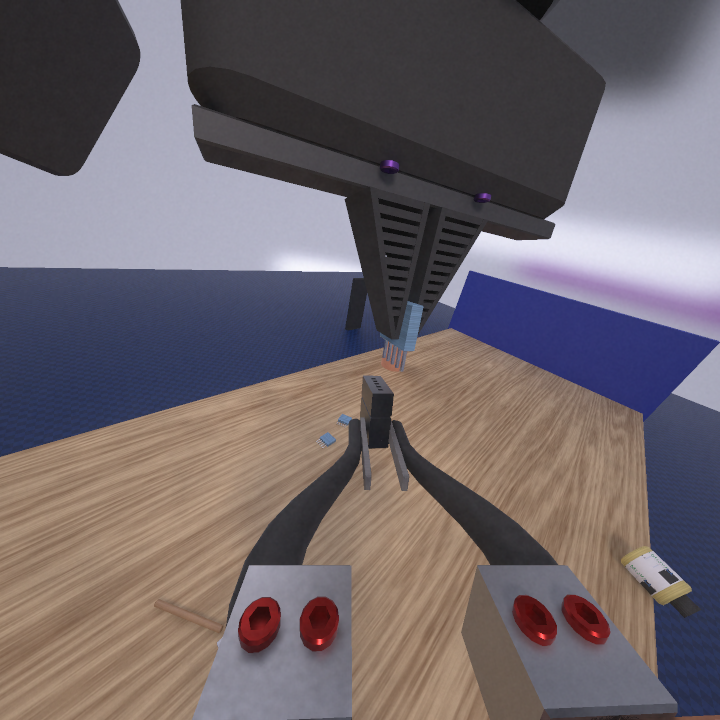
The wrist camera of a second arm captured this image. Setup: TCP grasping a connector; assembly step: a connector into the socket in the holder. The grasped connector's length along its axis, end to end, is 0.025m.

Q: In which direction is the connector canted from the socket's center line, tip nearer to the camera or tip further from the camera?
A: further
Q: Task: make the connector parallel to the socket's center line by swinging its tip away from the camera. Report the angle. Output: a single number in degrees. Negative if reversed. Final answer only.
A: -6
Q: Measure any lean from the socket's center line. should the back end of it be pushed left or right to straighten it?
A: left
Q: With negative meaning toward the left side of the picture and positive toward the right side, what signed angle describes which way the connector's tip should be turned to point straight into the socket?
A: +4°
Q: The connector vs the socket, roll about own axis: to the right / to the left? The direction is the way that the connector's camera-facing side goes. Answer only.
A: right
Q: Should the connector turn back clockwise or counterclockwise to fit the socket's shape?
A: clockwise
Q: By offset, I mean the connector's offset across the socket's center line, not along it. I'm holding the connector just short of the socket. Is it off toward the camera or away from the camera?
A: It's off toward the camera.
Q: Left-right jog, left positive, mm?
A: 5 mm
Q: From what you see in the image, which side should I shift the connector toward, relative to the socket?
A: The left
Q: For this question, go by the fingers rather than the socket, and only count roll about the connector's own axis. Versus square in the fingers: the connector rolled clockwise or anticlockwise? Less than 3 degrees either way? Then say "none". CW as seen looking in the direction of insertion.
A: none
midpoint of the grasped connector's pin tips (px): (392, 364)
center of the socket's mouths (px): (376, 383)
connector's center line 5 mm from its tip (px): (394, 352)
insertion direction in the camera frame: [-0.07, 0.97, 0.24]
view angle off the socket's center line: 71 degrees
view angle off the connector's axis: 70 degrees
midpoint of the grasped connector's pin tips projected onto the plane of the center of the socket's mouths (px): (389, 387)
